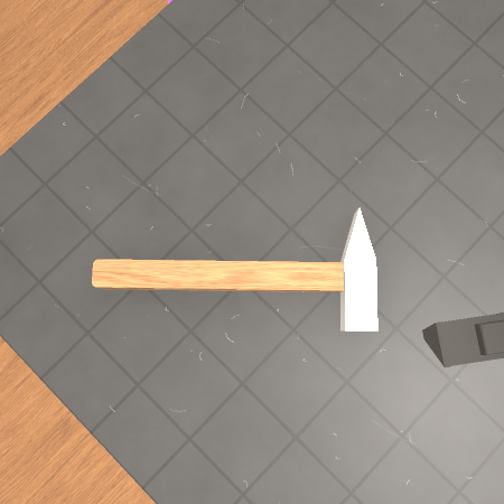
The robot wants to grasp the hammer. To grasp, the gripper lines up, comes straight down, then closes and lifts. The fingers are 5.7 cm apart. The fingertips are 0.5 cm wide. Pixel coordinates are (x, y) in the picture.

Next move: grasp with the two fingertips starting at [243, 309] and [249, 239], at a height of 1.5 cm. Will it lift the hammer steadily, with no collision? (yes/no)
no
